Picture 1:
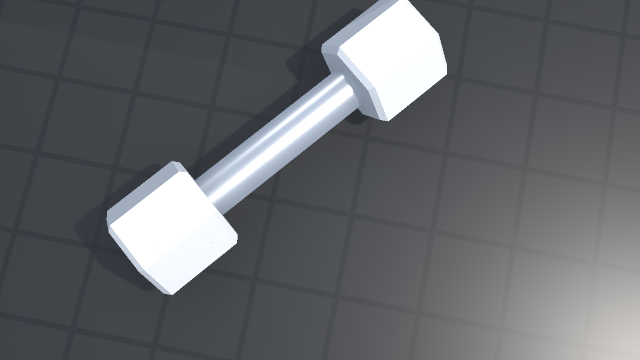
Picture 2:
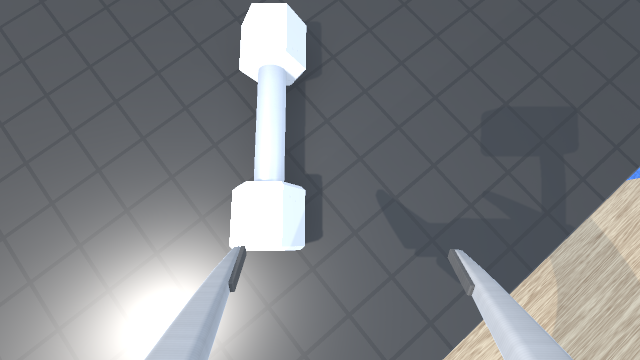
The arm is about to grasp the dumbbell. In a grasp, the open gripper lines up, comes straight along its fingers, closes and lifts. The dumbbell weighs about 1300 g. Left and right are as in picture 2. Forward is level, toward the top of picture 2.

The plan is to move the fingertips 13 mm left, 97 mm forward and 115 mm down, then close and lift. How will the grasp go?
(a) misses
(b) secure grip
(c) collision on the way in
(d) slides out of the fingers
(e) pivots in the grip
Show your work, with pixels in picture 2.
Open fingertips: (269, 126) and (363, 127)
Their height above the table: 24 mm
Way in: a finger hits the dumbbell at (265, 135).
Answer: c
